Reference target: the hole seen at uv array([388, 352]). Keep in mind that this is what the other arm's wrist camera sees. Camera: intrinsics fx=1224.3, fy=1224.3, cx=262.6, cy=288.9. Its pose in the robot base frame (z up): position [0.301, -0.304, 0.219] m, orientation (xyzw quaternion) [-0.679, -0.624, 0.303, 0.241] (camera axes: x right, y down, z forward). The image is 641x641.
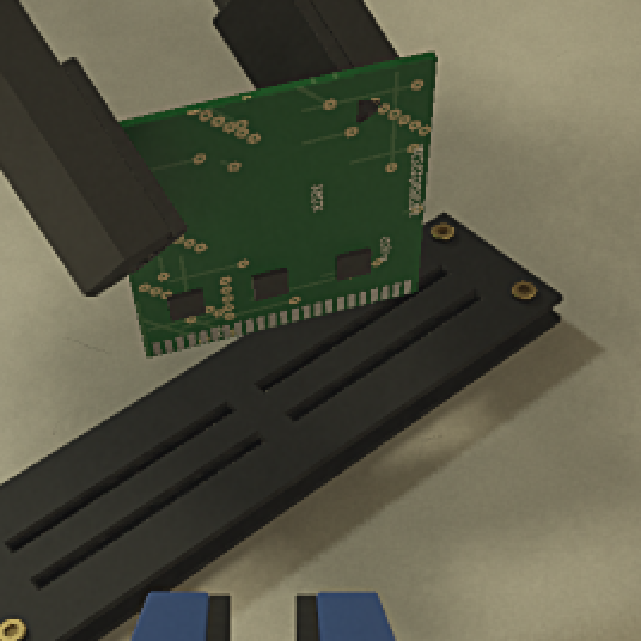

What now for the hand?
Swing the gripped object's upper end 3.3° to the left and 8.2° further from the camera, pivoting on its leading end. Turn it 22.0° anticlockwise, as seen from its upper end. Shift the gripped object 18.7 mm to the right and 17.0 mm further from the camera. Then guide it straight in.
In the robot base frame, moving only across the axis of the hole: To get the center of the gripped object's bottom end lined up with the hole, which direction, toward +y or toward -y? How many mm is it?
18.8 mm +y
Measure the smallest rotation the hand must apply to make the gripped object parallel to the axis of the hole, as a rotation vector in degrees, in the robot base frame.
[3, -8, 0]
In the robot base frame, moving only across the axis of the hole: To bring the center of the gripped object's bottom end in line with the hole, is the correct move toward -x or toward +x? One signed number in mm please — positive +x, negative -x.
-16.8
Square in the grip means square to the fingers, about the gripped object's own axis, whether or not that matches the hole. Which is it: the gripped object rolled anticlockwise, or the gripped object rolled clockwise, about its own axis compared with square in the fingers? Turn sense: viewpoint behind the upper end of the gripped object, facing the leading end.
clockwise
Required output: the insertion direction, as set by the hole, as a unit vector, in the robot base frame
[0.00, 0.00, -1.00]
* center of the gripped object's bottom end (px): [282, 321]
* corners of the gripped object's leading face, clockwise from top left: [147, 350], [411, 285], [414, 292], [149, 358]
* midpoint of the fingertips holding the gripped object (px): [252, 193]
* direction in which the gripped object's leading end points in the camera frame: [0.05, 0.60, 0.80]
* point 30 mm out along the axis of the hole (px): [381, 241]
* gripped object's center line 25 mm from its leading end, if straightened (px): [266, 211]
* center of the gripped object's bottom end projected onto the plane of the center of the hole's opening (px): [298, 429]
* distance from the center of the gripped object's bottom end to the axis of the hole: 25.3 mm
